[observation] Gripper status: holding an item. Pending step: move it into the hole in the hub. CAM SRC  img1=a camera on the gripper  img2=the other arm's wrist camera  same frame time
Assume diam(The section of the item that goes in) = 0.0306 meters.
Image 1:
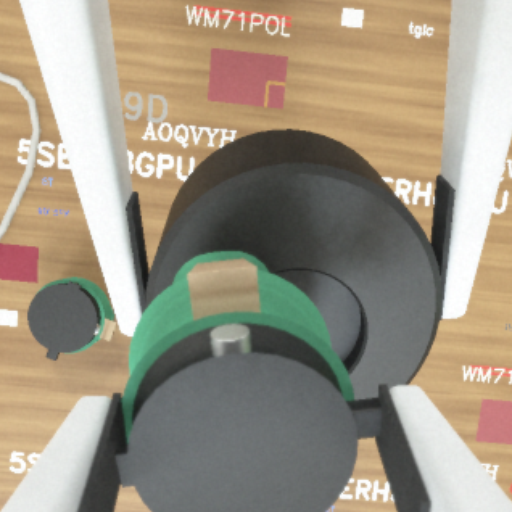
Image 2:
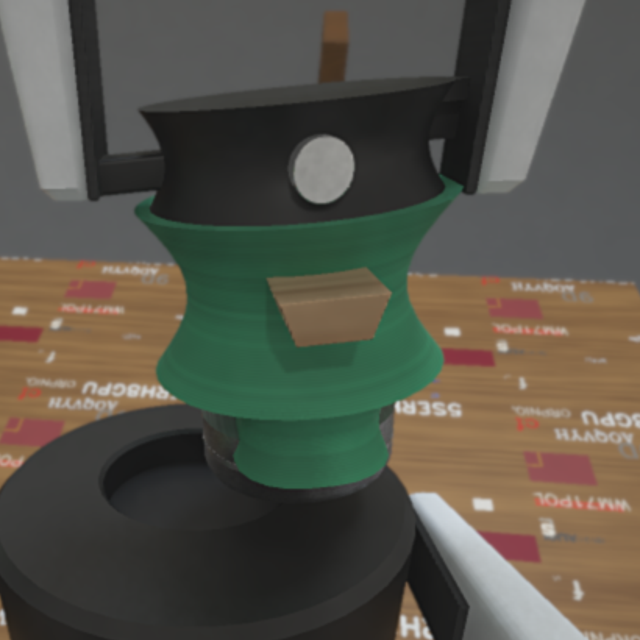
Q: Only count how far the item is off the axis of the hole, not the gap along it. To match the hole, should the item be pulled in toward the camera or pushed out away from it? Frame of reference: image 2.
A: Pushed out

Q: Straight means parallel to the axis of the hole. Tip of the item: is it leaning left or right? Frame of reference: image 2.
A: Right.

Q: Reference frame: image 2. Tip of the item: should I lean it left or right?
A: Left.

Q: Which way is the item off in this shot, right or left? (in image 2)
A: It's off to the right.
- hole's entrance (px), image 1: (297, 336)
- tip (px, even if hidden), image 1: (227, 330)
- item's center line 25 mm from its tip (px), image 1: (234, 380)
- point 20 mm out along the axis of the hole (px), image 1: (303, 374)
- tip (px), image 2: (297, 455)
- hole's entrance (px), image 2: (197, 473)
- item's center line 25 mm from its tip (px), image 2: (294, 308)
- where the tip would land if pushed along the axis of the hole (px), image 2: (294, 486)
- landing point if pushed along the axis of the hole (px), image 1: (227, 320)

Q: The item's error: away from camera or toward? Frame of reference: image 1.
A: Toward the camera.
